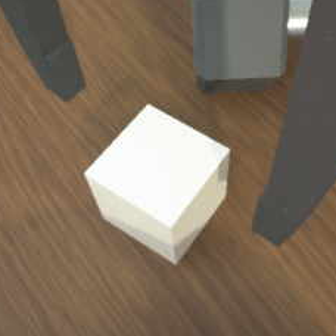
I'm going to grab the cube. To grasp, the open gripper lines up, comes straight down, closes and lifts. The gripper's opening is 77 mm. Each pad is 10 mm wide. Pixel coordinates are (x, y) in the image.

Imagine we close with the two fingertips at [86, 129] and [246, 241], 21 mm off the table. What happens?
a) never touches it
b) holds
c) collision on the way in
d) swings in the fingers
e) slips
b
